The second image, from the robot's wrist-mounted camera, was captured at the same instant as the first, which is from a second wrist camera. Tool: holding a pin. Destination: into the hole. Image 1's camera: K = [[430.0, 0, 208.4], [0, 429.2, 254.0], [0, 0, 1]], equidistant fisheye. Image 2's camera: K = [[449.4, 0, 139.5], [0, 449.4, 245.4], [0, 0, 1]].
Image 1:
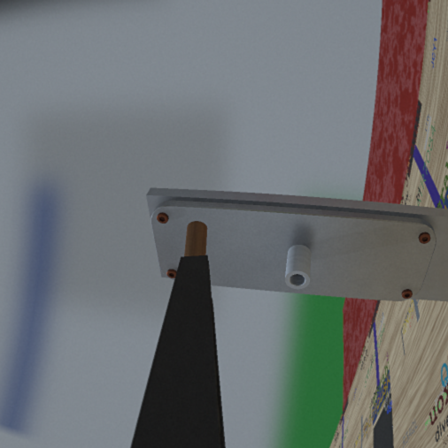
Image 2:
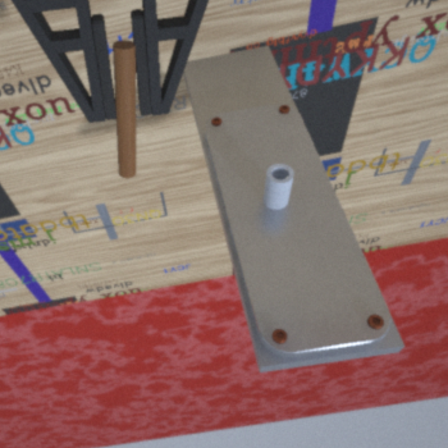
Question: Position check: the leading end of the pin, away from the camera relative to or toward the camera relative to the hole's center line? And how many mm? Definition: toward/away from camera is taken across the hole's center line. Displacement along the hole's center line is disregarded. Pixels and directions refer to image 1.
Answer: 44.4 mm toward
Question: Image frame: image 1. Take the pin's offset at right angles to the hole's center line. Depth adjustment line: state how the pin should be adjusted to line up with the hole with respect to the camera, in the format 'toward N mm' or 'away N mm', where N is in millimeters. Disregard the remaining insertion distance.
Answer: away 44.4 mm
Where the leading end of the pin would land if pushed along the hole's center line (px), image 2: (146, 252)
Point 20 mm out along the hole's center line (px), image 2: (288, 127)
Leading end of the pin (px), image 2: (127, 172)
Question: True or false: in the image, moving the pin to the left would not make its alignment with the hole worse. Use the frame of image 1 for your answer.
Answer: False
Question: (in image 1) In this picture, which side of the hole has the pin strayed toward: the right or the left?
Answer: It has strayed toward the left.
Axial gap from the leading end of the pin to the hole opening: 36.8 mm
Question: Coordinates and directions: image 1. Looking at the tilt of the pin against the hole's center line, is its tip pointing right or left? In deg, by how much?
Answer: 10.1° left
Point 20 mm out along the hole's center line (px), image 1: (293, 324)
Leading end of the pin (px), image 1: (197, 228)
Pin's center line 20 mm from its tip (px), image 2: (125, 96)
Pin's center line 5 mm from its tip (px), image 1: (195, 245)
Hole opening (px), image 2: (280, 173)
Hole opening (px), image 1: (297, 280)
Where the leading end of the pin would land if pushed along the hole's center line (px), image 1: (226, 151)
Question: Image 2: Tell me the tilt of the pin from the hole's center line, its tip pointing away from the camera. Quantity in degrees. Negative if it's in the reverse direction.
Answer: -10.7
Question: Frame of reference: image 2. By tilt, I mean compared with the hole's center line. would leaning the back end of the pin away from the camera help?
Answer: no
